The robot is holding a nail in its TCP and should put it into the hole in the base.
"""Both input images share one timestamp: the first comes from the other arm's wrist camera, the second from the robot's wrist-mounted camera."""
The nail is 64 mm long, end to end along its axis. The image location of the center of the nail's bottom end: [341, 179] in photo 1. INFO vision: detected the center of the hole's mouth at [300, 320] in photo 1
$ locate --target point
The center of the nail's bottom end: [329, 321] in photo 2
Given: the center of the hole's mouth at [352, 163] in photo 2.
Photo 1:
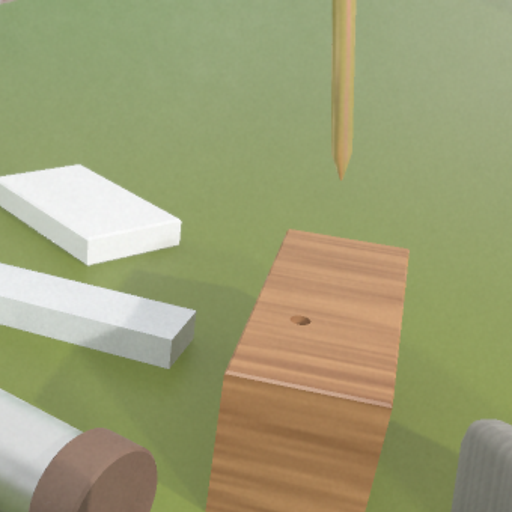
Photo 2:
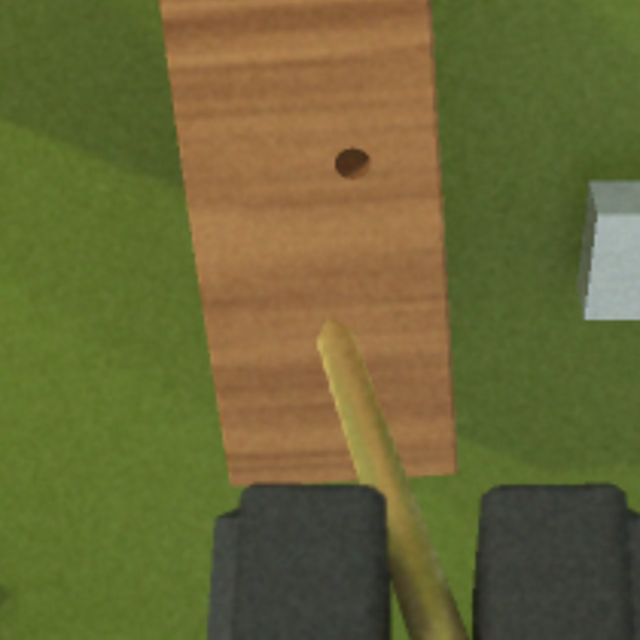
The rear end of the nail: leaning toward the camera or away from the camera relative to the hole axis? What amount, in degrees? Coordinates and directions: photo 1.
toward, 14°

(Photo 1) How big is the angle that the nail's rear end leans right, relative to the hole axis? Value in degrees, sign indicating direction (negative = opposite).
-9
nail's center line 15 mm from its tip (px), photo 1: [342, 85]
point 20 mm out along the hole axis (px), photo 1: [321, 205]
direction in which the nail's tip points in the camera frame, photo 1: [0.14, 0.70, 0.70]
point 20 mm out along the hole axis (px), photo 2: [355, 284]
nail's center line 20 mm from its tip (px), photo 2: [363, 420]
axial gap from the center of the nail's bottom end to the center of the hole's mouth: 24 mm
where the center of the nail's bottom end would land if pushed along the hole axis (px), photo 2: [330, 170]
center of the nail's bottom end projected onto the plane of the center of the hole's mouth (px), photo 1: [313, 321]

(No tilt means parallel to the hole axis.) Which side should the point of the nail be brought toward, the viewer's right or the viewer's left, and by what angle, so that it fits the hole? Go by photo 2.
The viewer's right, 7°
